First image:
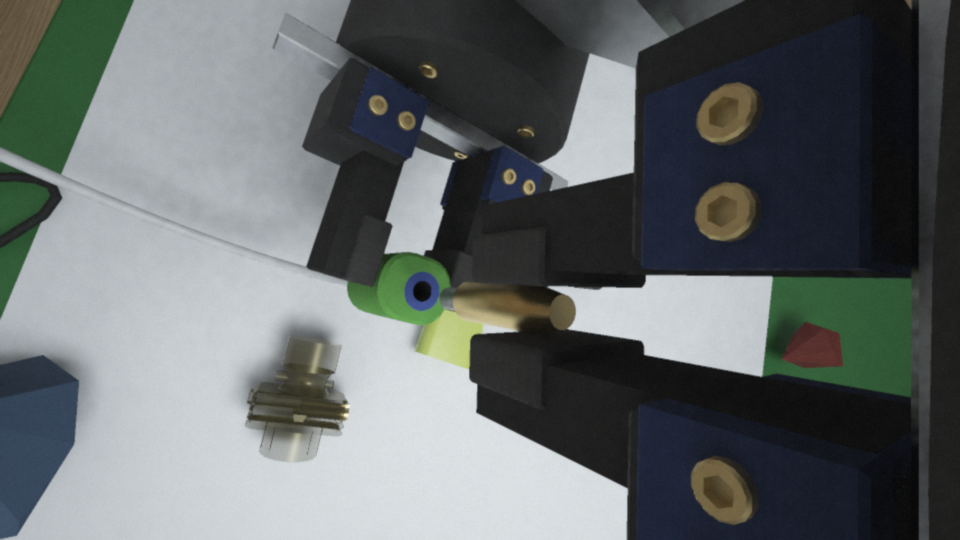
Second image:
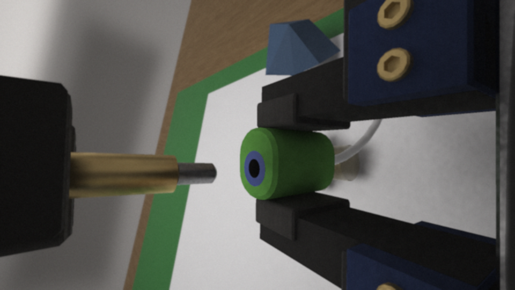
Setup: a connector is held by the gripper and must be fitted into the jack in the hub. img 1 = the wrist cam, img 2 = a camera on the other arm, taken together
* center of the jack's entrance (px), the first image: (422, 291)
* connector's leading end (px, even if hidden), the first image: (447, 298)
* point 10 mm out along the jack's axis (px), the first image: (440, 292)
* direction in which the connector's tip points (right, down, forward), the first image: [-0.52, 0.01, 0.86]
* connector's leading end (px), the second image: (213, 173)
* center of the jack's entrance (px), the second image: (254, 168)
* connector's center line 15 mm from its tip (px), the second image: (154, 173)
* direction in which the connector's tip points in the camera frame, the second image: [0.82, 0.06, 0.58]
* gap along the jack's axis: 12.8 mm
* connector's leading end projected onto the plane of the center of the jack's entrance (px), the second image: (252, 170)
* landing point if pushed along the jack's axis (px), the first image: (423, 295)

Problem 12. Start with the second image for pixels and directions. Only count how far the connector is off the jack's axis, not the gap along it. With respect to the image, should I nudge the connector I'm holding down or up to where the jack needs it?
up

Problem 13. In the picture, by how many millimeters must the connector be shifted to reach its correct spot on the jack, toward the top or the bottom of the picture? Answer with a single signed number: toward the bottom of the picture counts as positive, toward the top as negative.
-0.7 mm

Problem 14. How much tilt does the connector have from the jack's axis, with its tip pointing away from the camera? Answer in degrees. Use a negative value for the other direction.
0

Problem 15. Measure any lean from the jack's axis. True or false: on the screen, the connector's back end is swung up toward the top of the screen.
True

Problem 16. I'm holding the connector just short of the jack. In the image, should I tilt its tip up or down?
Up

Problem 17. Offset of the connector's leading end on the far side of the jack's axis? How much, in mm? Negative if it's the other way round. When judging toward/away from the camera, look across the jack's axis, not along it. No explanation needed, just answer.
1.1

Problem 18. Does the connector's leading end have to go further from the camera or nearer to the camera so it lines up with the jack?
nearer

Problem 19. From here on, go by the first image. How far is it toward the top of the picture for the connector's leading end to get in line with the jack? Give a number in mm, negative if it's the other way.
1.1

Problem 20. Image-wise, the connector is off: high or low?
Low
